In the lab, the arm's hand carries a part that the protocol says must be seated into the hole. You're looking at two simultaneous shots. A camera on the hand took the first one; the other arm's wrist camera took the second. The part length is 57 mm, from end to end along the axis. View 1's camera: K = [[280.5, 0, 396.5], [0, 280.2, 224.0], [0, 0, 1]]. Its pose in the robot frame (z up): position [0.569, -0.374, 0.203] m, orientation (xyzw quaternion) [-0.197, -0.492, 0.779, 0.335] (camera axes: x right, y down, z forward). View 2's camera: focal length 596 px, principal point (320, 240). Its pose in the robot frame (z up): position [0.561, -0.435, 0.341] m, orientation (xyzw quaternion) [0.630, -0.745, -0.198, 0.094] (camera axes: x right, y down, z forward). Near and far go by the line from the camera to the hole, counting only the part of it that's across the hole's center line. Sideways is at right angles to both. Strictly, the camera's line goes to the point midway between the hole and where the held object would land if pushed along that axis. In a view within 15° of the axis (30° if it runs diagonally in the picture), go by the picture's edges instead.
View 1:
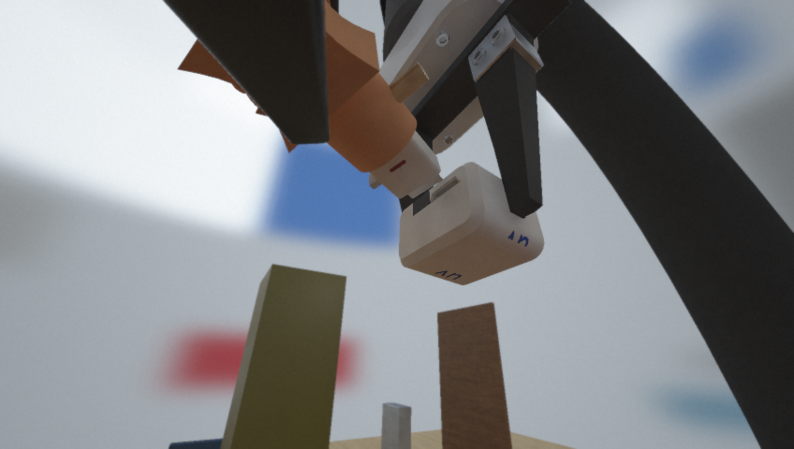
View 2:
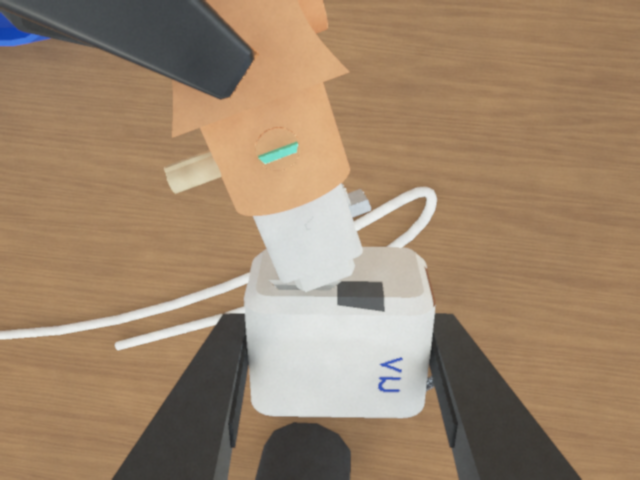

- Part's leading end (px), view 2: (327, 281)
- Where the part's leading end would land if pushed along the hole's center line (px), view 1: (433, 190)
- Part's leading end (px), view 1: (427, 187)
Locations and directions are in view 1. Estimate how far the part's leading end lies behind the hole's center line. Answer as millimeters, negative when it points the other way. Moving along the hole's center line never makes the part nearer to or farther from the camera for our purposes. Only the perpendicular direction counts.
4.4
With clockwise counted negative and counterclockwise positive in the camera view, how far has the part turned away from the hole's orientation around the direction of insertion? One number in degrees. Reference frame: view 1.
+12°
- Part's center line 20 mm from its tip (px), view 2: (290, 182)
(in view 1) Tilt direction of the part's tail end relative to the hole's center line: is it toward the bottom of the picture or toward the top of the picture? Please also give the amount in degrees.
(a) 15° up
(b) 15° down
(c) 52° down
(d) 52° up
a
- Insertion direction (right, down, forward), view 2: [0.00, 0.88, 0.48]
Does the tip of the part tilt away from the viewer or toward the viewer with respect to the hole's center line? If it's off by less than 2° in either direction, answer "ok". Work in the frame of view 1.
Away
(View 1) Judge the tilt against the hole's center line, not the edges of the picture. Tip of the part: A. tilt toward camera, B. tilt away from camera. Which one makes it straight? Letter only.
A
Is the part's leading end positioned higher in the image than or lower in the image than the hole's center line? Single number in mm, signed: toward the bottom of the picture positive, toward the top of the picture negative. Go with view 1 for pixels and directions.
1.7
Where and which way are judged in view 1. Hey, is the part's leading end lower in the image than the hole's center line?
Yes
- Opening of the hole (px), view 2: (304, 285)
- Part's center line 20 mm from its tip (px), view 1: (383, 142)
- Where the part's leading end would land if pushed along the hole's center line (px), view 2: (327, 292)
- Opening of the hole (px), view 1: (443, 189)
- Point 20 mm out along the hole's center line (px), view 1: (383, 158)
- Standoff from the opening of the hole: 2.4 mm
